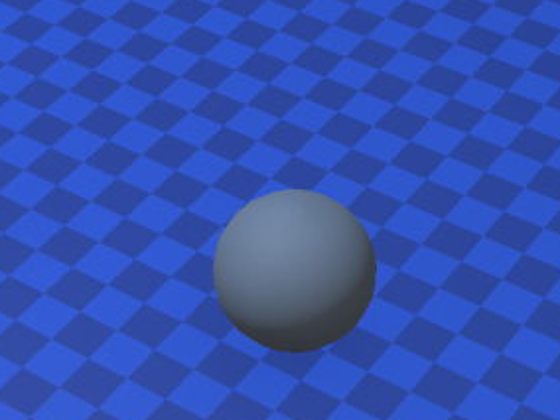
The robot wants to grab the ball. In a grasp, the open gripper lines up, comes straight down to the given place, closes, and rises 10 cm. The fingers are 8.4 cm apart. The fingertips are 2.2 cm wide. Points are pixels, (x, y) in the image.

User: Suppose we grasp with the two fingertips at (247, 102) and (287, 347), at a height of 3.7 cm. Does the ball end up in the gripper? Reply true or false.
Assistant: false
